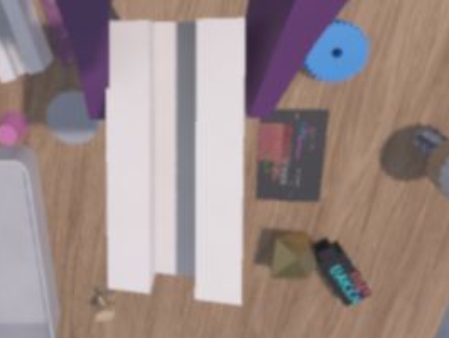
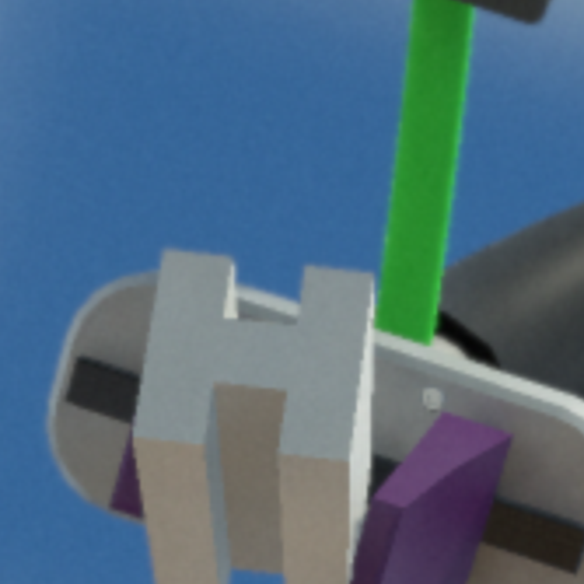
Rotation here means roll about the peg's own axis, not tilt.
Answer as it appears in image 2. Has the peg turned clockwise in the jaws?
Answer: No
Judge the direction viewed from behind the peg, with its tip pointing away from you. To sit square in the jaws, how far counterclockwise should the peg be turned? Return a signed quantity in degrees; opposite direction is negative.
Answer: +13
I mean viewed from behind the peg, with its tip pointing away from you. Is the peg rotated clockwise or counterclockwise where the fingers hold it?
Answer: Clockwise
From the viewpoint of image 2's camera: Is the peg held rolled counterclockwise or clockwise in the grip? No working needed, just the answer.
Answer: Counterclockwise
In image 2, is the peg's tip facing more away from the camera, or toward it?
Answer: Toward
